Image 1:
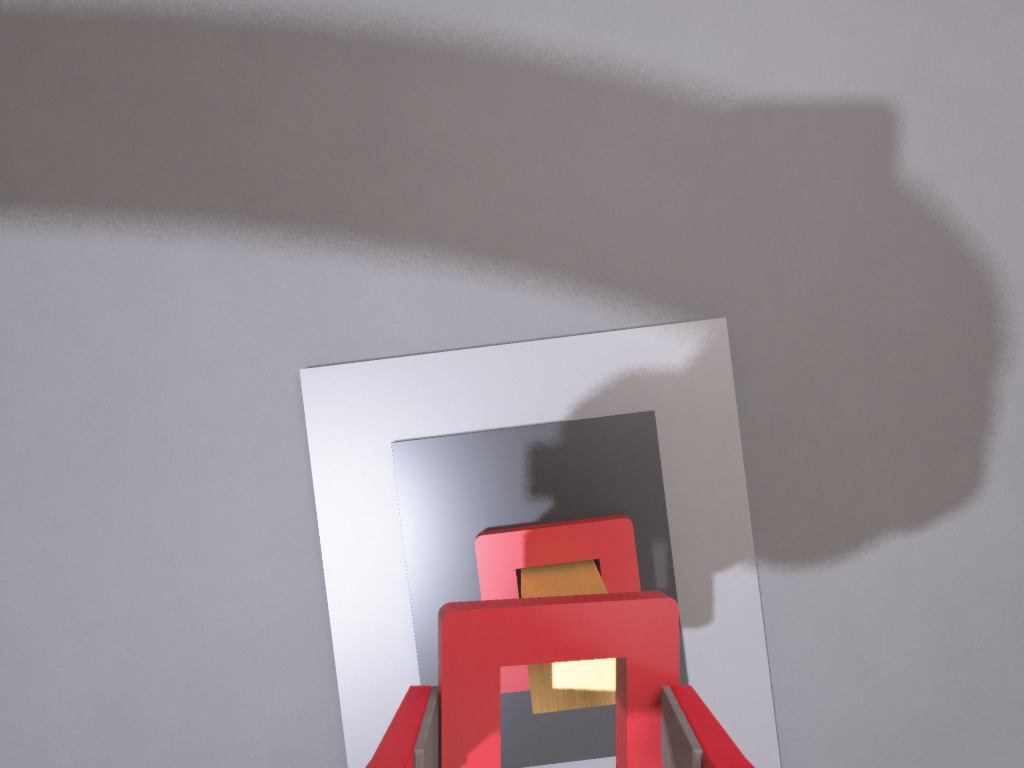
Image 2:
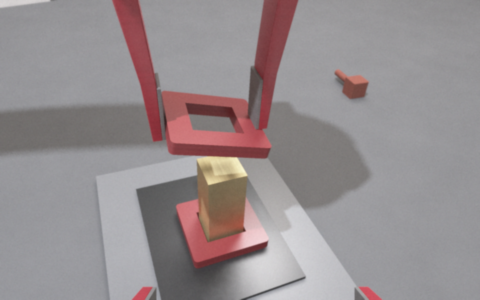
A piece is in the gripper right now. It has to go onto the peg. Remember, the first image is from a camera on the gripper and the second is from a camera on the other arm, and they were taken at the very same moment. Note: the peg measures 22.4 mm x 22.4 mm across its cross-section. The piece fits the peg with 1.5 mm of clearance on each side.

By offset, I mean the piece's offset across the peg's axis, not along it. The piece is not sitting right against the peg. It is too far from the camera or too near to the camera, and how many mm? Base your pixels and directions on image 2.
Too near to the camera, by 2.0 mm.
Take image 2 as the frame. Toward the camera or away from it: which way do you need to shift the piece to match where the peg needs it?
Away
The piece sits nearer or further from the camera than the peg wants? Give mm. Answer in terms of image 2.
Nearer, 2.0 mm.
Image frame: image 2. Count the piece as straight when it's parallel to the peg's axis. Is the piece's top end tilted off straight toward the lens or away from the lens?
Away from the lens, 4 degrees.
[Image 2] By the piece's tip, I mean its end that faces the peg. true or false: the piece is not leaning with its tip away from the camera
true
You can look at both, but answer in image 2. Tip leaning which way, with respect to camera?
Toward the camera.
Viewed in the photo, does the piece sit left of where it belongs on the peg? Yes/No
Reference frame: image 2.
Yes
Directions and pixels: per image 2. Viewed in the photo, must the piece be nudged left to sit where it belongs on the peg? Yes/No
No
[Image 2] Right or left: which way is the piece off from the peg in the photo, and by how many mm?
Left, 5.5 mm
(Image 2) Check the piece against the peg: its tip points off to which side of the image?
Left
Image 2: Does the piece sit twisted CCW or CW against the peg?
It sits twisted 7° CW.
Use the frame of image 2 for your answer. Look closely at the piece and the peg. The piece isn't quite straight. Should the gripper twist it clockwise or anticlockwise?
anticlockwise
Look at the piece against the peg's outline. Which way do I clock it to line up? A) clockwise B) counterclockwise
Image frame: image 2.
B
